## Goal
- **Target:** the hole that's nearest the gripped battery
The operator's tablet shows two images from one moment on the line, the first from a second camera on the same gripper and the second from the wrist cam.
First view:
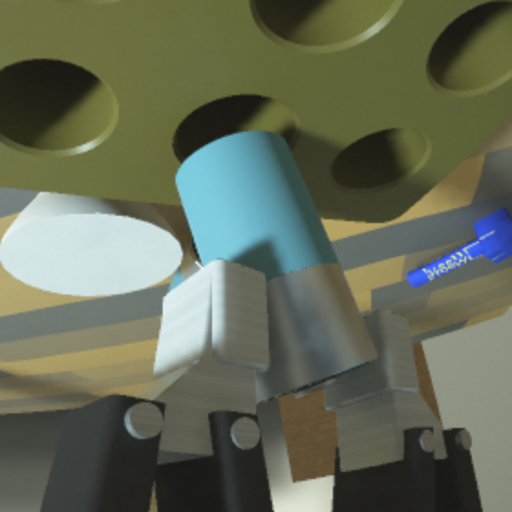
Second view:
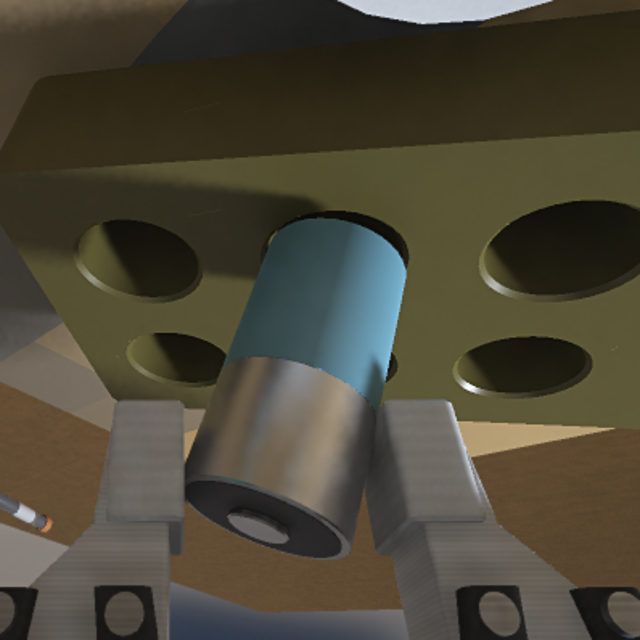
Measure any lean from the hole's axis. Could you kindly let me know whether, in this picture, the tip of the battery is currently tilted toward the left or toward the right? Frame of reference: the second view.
The tip is tilted toward the right.
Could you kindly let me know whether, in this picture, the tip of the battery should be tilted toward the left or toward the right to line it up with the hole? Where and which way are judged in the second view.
The tip should be tilted toward the left.
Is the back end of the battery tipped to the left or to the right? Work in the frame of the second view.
left
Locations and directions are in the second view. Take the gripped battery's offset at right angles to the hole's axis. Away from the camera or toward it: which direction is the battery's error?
Toward the camera.
